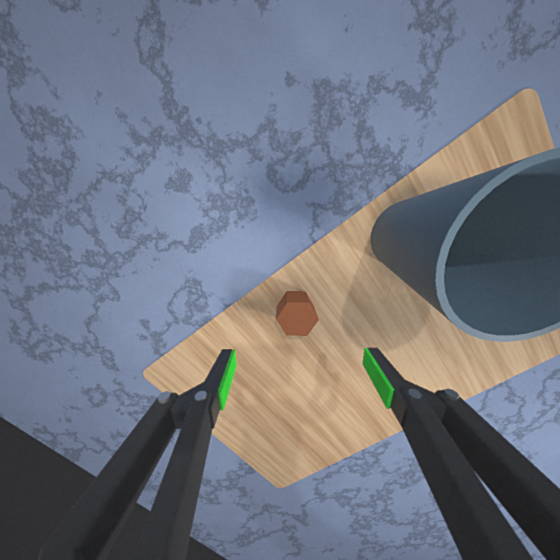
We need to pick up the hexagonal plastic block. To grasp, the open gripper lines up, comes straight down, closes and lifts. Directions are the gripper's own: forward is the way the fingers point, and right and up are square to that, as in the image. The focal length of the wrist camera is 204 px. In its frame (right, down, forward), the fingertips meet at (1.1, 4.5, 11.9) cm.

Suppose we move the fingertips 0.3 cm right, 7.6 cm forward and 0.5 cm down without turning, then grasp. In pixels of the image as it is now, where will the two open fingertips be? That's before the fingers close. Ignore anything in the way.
(256, 308) and (334, 307)

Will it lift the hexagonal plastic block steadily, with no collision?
Yes

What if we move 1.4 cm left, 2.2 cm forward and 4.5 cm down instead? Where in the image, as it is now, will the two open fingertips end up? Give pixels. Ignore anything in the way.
(228, 387) and (326, 386)

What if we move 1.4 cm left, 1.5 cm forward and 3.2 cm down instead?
(224, 381) and (328, 380)

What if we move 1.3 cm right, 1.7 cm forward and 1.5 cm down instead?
(261, 358) and (369, 357)

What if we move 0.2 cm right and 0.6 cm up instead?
(238, 348) and (367, 346)
